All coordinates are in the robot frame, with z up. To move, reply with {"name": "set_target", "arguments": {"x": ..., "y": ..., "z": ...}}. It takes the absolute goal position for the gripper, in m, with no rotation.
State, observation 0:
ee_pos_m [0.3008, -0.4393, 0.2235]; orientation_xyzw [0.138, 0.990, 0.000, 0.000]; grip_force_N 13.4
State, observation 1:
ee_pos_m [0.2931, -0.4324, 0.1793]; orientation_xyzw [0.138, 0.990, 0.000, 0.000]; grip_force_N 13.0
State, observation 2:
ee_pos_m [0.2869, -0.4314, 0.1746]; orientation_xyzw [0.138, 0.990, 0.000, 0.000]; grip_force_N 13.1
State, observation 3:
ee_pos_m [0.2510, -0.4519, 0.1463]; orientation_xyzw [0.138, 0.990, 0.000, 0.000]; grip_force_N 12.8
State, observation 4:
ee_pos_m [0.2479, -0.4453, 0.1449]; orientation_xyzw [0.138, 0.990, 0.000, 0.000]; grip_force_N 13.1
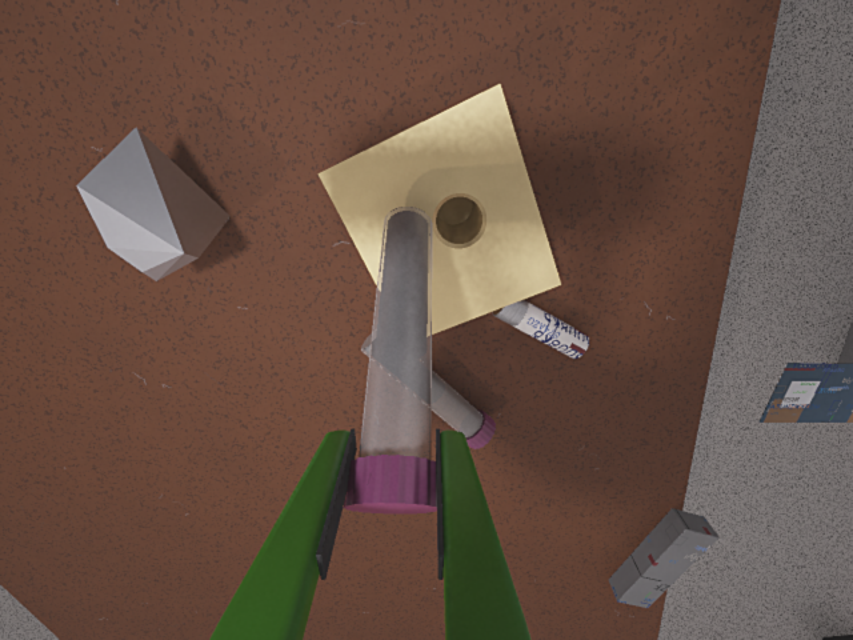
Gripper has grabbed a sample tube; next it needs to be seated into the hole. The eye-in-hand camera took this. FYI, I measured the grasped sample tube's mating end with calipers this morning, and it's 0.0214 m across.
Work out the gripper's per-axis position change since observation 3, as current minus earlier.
[-0.0031, 0.0066, -0.0014]
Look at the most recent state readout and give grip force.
13.1 N
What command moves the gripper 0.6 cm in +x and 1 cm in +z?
{"name": "set_target", "arguments": {"x": 0.2539, "y": -0.4453, "z": 0.1549}}
